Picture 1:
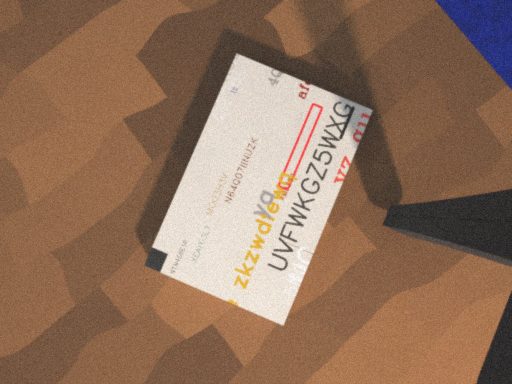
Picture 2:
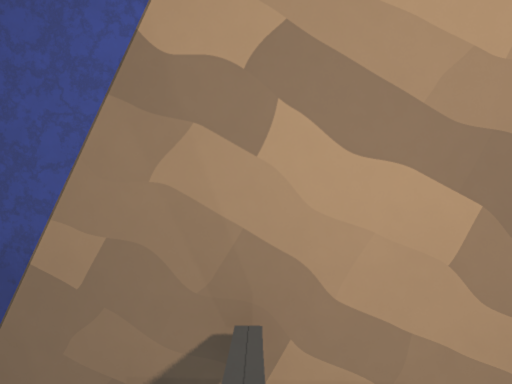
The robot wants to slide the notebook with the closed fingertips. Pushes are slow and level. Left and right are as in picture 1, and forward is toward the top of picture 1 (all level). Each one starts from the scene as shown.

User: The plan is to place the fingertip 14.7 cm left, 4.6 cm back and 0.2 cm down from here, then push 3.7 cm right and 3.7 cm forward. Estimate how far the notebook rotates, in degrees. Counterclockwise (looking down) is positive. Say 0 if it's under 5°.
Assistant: 0

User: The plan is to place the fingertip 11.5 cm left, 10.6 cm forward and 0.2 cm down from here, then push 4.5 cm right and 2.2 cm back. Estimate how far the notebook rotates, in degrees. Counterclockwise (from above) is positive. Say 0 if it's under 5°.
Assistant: -16

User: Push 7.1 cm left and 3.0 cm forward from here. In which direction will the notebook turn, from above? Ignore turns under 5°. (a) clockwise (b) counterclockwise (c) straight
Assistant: b

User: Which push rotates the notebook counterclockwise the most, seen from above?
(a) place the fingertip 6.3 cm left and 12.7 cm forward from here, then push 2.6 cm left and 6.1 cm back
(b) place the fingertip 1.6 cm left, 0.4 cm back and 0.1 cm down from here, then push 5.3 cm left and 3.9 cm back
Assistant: (a)

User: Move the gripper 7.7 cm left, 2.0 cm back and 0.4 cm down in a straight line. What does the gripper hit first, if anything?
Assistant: The notebook

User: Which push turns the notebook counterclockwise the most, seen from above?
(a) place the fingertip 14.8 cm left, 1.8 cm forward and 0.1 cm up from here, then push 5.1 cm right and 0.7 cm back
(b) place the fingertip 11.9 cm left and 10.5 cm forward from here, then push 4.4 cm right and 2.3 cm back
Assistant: (a)

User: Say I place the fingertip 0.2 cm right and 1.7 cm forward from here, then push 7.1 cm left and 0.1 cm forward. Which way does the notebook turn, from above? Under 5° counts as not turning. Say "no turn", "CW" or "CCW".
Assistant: no turn

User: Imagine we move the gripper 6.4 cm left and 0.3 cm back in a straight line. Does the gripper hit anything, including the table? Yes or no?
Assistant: Yes

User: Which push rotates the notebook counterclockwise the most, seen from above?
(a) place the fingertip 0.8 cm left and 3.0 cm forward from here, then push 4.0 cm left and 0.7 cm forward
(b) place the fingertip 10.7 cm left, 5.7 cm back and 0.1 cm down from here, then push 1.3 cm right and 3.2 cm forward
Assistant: (a)

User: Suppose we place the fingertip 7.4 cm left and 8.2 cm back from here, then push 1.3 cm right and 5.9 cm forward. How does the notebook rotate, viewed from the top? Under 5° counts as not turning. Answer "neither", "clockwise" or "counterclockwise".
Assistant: counterclockwise

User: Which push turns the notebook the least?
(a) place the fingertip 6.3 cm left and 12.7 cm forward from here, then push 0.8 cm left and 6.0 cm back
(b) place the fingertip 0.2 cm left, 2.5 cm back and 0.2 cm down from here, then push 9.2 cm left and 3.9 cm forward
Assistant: (a)

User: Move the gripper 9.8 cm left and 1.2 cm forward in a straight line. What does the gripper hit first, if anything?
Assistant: The notebook
